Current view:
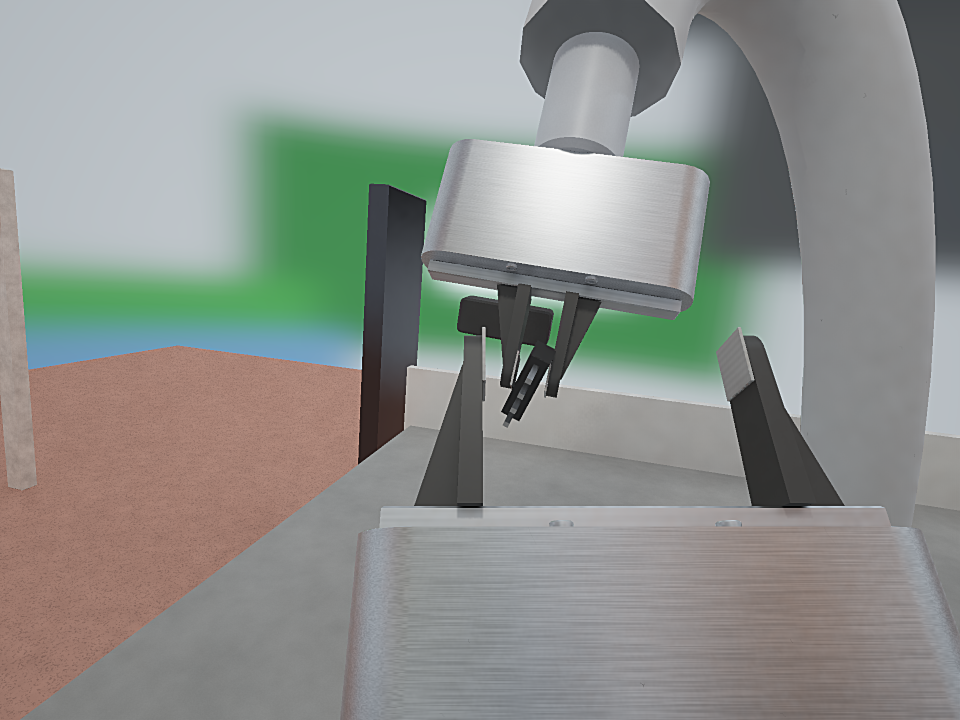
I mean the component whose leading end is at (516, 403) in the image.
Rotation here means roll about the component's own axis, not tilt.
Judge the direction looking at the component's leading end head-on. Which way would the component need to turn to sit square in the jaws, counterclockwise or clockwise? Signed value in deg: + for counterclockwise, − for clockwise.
15.8
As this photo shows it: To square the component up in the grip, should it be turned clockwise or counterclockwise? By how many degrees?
counterclockwise, 15.8°
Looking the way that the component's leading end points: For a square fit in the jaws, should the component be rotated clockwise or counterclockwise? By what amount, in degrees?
clockwise, 15.8°
